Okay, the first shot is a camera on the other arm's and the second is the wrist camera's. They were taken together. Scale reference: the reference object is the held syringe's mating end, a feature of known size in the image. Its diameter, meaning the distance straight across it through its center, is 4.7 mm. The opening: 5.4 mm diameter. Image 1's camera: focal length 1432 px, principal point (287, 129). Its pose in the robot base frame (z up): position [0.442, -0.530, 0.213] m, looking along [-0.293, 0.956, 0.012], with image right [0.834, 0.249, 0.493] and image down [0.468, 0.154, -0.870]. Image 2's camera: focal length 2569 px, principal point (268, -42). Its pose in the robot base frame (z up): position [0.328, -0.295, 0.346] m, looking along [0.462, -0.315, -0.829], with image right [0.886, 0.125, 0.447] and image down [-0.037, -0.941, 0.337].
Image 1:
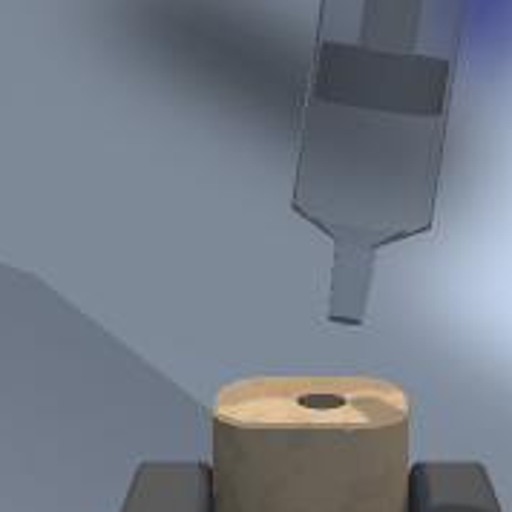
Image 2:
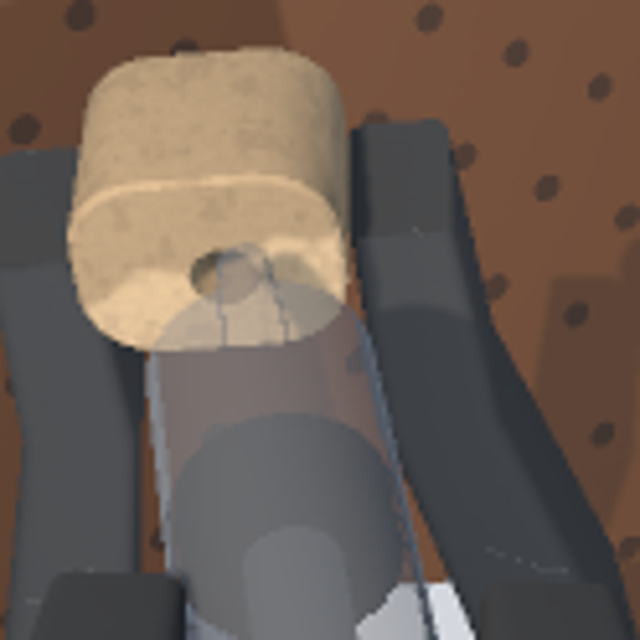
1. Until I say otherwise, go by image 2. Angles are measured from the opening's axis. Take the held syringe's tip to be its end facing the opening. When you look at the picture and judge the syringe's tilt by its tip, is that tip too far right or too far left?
The tip is too far left.
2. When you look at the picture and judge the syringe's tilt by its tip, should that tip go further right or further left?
The tip should go further right.
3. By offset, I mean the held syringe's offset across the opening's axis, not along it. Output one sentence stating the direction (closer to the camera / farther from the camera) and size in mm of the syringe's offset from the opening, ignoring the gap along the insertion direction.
The syringe is 7.5 mm closer to the camera.
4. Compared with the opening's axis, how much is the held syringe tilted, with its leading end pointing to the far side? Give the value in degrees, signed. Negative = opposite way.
3
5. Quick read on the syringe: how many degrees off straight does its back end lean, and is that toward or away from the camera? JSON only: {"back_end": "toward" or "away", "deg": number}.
{"back_end": "toward", "deg": 3}
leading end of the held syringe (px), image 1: (344, 320)
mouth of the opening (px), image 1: (321, 401)
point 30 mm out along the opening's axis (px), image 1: (321, 120)
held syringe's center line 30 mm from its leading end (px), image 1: (385, 51)
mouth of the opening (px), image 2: (224, 277)
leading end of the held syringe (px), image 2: (243, 264)
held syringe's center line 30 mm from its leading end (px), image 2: (292, 564)
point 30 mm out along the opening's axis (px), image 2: (203, 580)
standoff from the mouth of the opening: 6.9 mm
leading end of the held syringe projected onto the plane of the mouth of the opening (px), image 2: (247, 202)
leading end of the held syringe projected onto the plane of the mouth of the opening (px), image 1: (344, 381)
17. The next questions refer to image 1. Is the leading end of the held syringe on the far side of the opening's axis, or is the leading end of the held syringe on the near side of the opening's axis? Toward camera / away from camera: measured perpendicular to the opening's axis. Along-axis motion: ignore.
far side
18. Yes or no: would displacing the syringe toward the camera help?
Yes
